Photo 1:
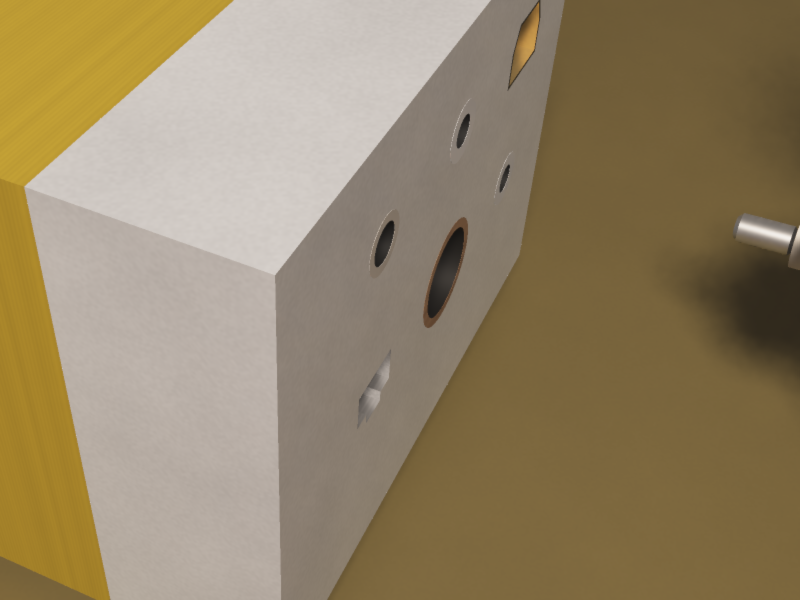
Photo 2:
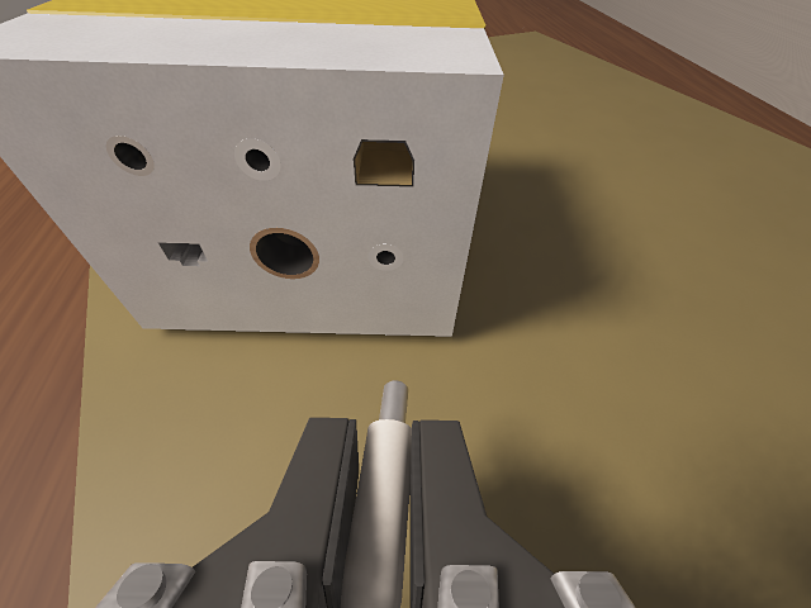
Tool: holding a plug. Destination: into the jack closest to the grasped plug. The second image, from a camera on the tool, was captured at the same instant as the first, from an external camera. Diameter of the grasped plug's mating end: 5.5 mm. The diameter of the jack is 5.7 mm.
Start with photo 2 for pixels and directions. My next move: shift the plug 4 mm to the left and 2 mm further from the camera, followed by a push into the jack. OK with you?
No. Tilt the plug's tail end 5° to the right and 6° further from the camera, pivoting on its tip. Then make that move, and slide it straight in.
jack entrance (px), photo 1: (504, 178)
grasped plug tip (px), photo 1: (735, 226)
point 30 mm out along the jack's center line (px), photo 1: (655, 225)
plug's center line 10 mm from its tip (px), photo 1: (790, 240)
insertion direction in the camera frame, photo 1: [-0.91, -0.32, 0.25]
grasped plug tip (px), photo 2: (396, 385)
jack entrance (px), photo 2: (385, 257)
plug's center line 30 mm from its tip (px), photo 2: (377, 538)
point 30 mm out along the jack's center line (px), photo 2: (380, 339)
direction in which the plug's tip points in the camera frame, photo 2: [0.09, -0.68, 0.72]
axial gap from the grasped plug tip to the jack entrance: 44 mm
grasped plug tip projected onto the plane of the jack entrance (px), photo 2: (400, 253)
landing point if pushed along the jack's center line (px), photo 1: (513, 158)
